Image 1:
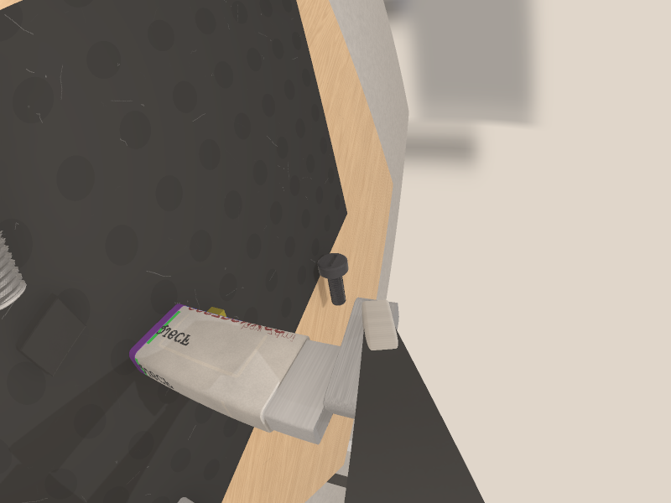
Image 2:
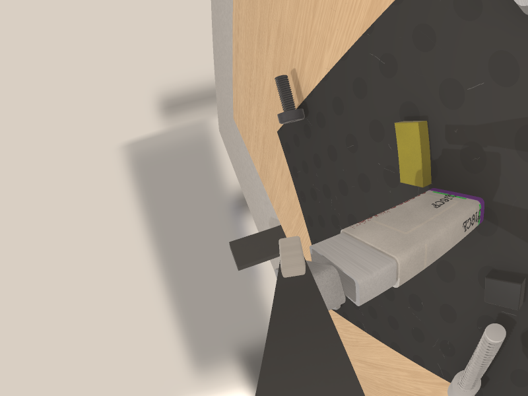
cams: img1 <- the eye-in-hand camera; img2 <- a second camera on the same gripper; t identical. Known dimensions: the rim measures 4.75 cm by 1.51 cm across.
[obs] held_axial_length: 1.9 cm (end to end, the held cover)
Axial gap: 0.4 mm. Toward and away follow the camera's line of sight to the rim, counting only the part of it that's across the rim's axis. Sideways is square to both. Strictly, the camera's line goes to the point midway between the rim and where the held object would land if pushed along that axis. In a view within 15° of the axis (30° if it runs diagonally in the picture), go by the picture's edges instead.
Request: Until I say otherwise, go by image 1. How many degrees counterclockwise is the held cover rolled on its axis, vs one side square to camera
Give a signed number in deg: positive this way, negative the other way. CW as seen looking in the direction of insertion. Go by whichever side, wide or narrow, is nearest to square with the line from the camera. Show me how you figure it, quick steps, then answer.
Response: Across its leading end, its midline runs from (327, 410) to (360, 304)
Square to the camera, that would run from (332, 411) to (357, 297)
So it's rolled about 18° clockwise
=> -18
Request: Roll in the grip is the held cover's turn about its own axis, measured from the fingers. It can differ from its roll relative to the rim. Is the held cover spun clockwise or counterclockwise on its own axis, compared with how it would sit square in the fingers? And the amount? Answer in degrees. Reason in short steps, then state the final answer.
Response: Across its leading end, its midline runs from (327, 410) to (360, 304)
Square in the fingers, that would run from (322, 397) to (362, 321)
So it's rolled about 28° counterclockwise
=> 28° counterclockwise
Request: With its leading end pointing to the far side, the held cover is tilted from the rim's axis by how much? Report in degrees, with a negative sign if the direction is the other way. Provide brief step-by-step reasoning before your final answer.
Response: Leading end at (345, 354)
10 mm back along its center line: (366, 358)
If it were straight, that would be at (366, 358)
The difference has a component of 0.0 px to the far side
At about 0.5 px/mm, that's 0.0 / 0.5 = 0.0 mm
Its tail end leans asin(0.0 / 10) = 0° that way
=> 0
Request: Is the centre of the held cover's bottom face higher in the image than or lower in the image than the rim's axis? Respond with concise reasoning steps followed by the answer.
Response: Leading end at (345, 354), rim at (335, 394)
Gap along the axis ≈ 0.4 mm
Pushed straight on, it lands at (344, 354)
Its miss has a component of 41.0 px toward the top of the picture
Scale that way ≈ 2.19 px/mm
Offset = 41.0 / 2.19 = 18.7 mm
=> higher
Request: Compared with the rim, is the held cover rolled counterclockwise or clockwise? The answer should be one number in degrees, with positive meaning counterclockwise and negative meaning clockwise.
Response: 20
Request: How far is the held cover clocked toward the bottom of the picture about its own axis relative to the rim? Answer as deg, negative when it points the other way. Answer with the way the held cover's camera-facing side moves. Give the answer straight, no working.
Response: 20
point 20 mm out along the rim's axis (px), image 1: (379, 403)
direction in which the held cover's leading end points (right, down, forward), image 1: [-0.93, -0.09, 0.35]
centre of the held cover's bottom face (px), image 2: (319, 278)
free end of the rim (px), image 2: (331, 273)
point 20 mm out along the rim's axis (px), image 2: (296, 288)
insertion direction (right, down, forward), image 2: [0.93, -0.28, 0.24]
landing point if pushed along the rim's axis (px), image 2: (320, 278)
